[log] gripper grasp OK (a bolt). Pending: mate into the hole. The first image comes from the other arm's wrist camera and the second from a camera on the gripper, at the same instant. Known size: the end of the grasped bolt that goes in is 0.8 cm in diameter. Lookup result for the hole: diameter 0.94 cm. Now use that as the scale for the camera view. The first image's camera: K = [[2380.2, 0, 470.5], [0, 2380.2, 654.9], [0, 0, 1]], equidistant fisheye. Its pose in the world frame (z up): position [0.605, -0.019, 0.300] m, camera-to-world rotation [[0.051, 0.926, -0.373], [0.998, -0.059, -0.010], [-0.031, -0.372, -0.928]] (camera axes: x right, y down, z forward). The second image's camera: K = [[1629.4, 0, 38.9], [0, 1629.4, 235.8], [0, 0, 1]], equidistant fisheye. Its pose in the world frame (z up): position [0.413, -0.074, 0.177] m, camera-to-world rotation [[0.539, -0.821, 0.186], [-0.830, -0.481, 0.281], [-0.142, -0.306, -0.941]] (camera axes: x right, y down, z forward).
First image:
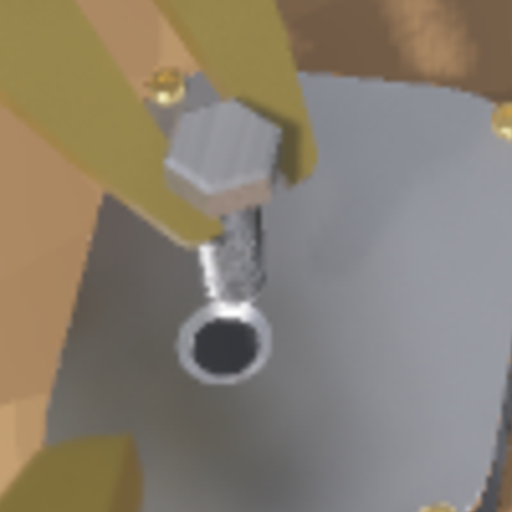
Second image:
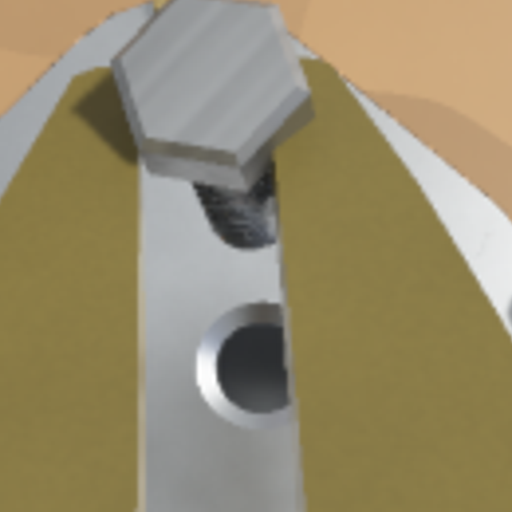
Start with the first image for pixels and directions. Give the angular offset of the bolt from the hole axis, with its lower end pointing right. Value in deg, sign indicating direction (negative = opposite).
-4.5
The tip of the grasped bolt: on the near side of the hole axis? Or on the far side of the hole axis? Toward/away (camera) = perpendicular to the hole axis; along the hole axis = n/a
near side
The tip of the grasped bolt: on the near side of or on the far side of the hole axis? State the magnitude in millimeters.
7.0 mm to the near side
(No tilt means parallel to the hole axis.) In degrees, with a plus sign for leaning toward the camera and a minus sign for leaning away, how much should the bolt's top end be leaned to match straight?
+1.7°
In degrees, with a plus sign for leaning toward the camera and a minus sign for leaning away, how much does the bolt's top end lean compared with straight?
-1.7°
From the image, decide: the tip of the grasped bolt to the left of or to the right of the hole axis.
right
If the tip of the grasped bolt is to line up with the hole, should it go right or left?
left
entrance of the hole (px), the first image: (224, 342)
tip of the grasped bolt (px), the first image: (234, 282)
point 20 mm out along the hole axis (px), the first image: (205, 266)
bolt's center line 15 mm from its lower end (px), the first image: (228, 213)
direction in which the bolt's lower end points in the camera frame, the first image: [-0.04, 0.42, 0.91]
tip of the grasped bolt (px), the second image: (251, 208)
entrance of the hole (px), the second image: (261, 365)
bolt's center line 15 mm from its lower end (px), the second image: (231, 146)
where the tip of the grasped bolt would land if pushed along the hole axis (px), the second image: (256, 291)
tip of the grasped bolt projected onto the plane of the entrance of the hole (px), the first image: (257, 380)
